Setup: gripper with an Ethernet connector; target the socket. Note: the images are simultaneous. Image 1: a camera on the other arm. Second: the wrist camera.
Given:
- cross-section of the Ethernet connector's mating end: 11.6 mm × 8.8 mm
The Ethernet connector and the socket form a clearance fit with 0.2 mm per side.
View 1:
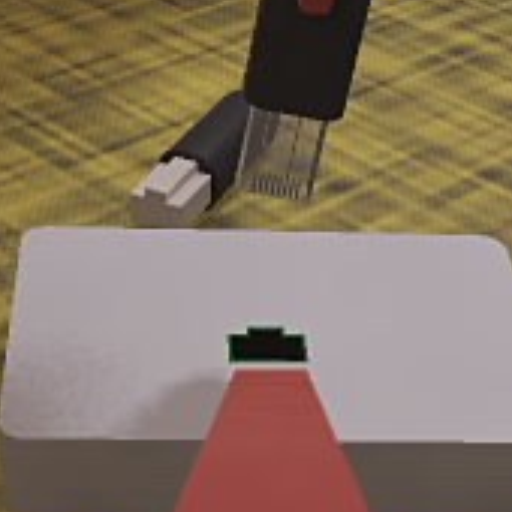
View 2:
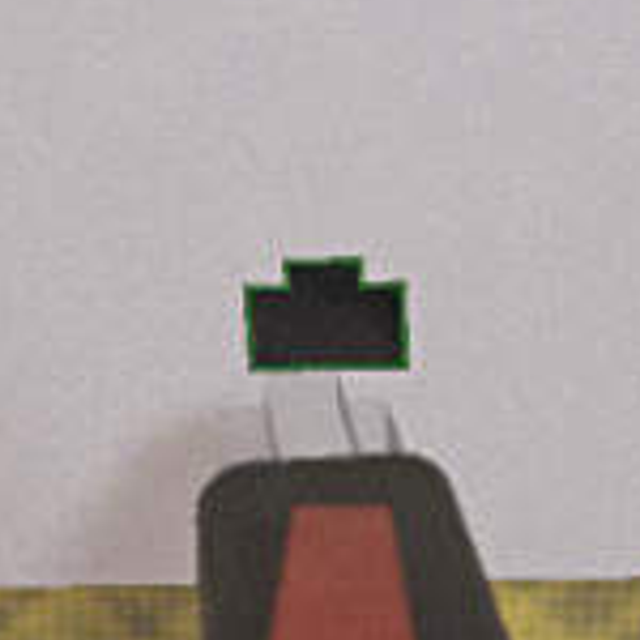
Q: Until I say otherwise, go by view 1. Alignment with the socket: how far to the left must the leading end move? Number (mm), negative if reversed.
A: -1.1
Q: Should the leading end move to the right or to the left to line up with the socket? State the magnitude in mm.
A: 1.1 mm right
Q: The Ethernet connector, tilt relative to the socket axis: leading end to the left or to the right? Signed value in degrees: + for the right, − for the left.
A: -8
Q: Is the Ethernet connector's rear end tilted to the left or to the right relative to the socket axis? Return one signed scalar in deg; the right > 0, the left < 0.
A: 8
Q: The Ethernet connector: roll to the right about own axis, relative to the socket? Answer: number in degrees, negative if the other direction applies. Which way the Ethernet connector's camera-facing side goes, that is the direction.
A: -2
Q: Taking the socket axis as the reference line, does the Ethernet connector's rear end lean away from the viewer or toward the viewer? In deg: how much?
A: 7° away
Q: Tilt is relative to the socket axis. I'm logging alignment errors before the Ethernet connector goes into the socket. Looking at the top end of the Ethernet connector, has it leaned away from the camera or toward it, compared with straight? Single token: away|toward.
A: away
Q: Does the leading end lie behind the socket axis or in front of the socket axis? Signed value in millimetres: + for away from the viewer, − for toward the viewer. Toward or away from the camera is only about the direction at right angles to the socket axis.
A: 5.5
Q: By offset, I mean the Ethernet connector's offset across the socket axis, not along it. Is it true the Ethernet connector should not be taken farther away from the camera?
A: Yes
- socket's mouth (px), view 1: (267, 348)
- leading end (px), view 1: (272, 191)
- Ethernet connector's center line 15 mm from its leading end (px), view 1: (291, 102)
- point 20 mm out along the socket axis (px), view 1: (275, 246)
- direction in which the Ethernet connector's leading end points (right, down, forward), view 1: [-0.20, 0.85, 0.48]
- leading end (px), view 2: (300, 446)
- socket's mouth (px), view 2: (326, 327)
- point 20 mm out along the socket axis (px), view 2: (316, 462)
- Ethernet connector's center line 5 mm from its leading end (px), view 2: (308, 479)
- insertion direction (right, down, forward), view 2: [0.03, -0.40, 0.91]
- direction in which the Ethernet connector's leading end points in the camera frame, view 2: [-0.12, -0.29, 0.95]
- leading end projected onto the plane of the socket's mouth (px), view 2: (316, 264)
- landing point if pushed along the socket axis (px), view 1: (262, 329)
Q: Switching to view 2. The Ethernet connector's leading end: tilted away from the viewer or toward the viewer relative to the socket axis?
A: away
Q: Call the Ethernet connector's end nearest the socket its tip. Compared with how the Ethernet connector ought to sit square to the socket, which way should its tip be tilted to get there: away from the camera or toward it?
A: Toward it
